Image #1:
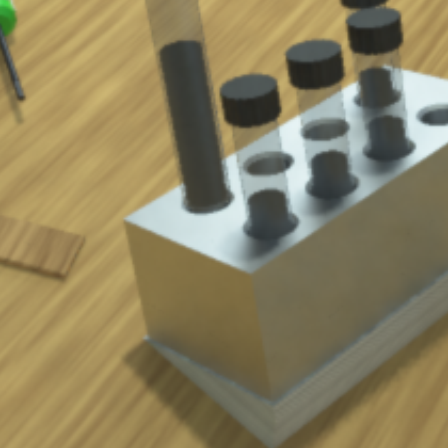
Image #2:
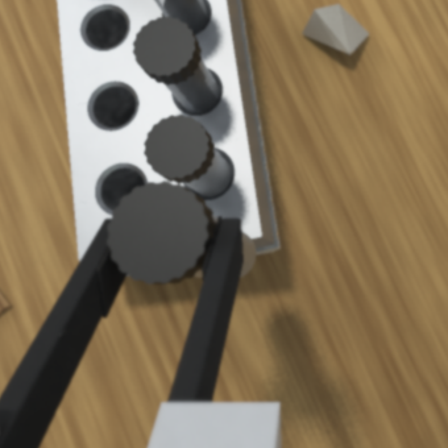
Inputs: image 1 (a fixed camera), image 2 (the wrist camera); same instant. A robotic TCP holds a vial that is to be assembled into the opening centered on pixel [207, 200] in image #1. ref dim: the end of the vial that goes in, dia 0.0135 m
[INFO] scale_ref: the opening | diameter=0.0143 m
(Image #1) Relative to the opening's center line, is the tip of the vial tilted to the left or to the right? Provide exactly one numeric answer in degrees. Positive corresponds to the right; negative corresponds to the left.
0.0
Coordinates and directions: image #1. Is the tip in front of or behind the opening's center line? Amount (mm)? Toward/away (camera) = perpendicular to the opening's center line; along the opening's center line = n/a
in front, 45 mm
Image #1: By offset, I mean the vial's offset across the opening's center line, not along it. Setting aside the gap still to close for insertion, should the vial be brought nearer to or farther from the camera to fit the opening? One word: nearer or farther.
farther
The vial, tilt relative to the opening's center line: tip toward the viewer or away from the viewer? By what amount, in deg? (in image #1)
toward, 0.1°
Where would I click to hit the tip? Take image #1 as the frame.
(207, 199)
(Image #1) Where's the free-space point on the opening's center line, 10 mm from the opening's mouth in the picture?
(202, 172)
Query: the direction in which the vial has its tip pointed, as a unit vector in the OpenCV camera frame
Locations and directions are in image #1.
[0.18, 0.91, 0.36]
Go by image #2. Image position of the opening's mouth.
(121, 189)
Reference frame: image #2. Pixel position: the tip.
(232, 254)
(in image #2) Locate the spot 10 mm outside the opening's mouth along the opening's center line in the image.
(111, 184)
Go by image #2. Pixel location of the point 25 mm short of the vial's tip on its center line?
(216, 249)
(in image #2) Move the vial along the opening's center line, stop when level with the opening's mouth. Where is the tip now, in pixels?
(243, 258)
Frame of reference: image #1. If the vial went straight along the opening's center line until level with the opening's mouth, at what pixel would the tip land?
(221, 275)
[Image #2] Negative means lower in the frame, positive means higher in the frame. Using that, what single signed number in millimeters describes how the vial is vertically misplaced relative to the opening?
-21 mm
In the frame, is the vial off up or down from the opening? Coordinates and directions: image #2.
down
